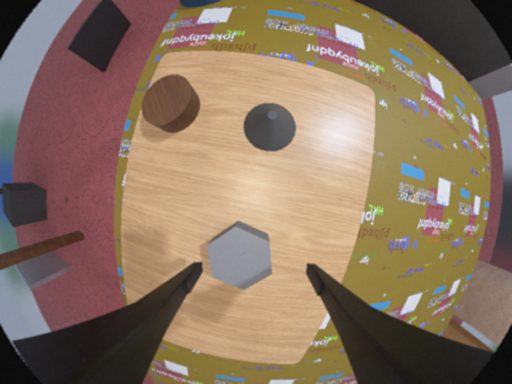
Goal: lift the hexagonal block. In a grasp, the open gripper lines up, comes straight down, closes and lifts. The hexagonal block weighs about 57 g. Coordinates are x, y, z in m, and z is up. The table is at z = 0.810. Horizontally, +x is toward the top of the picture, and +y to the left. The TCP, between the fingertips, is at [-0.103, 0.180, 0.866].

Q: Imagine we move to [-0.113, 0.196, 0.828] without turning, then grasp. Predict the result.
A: It's held firmly, and lifts cleanly.

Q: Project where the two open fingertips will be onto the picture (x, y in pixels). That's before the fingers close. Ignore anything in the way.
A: [198, 256] and [277, 259]

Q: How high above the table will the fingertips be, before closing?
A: 0.018 m

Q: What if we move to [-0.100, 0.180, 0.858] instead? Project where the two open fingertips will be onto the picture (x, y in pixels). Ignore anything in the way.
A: [205, 257] and [303, 258]

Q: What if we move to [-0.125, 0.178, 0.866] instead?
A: [207, 291] and [305, 292]

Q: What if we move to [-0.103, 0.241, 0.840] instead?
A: [150, 246] and [225, 254]

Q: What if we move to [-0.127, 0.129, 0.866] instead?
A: [273, 295] and [360, 285]

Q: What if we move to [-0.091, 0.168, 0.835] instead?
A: [225, 238] and [311, 238]

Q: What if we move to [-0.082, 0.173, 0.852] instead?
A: [214, 233] and [311, 234]

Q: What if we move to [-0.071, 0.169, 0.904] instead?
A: [195, 242] and [350, 241]
